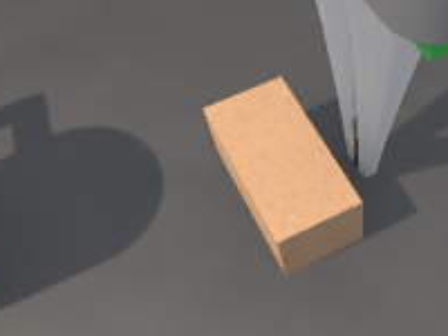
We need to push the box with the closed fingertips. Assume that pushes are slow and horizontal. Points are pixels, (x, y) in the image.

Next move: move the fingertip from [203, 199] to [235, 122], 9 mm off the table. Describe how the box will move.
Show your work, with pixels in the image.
In the image, it goes mostly up.
The center of mass is at [283, 173]. Projected to the push's height, it's at [285, 181].
The push's line passes left of the center of mass.
Pushing up, left of the center of mass, turns it clockwise.
Answer: It slides, and turns clockwise by about 20° (seen from above).
